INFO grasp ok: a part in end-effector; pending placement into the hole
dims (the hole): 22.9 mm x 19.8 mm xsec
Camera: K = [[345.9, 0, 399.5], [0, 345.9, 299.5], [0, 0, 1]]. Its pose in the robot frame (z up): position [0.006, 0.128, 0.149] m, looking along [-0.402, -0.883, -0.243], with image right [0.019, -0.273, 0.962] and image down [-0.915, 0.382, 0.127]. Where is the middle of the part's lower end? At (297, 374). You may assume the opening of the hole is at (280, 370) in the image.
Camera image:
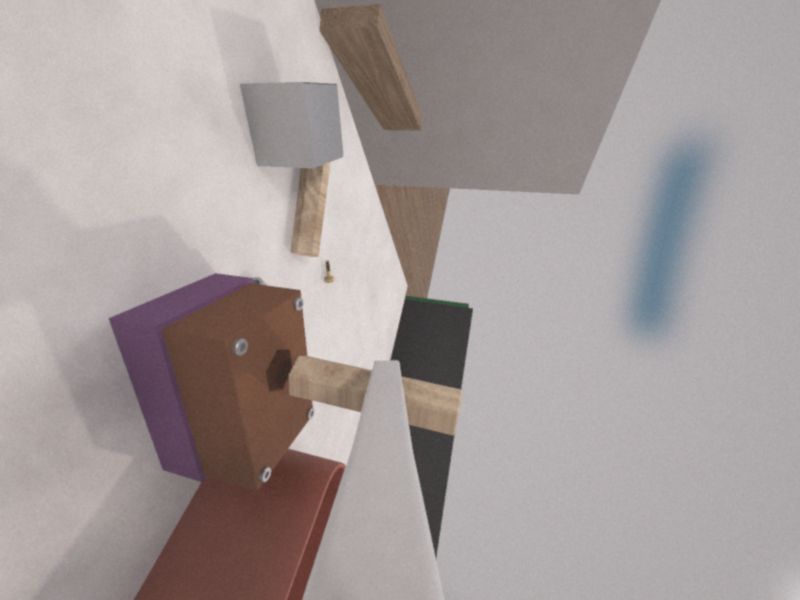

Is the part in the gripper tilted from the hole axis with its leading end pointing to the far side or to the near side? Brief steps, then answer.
Leading end at (297, 374)
50 mm back along its center line: (396, 397)
If it were straight, that would be at (396, 394)
The difference has a component of 1.5 px to the far side
At about 0.46 px/mm, that's 1.5 / 0.46 = 3.3 mm
Its rear end leans asin(3.3 / 50) = 4° that way, so its leading end points to the near side
Answer: Near side

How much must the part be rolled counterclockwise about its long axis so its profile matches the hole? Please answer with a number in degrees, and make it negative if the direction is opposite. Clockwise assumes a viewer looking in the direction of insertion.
2

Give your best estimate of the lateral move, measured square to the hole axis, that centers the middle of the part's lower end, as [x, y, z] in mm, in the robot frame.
[1.0, 0.5, 0.0]

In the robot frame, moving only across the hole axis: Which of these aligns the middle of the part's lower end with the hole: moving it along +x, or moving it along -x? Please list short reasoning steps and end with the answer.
Move toward the bottom of the picture ≈ -0.4 mm, along [-0.77, 0.64, 0.00]
Move to the far side ≈ -1.0 mm, along [-0.64, -0.77, 0.00]
x: -0.4 × -0.77 + -1.0 × -0.64 = 0.9 mm
Answer: +x

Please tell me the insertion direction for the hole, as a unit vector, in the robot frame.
[0.00, 0.00, -1.00]

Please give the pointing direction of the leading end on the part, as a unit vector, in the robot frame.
[0.06, 0.03, -1.00]

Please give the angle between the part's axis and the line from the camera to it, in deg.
66 degrees

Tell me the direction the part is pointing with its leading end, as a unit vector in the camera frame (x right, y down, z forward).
[-0.97, -0.17, 0.19]

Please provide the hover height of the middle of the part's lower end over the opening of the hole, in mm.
9.3 mm

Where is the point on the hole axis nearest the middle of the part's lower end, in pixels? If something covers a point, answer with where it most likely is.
(297, 373)

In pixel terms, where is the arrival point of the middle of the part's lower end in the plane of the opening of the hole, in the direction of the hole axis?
(281, 371)
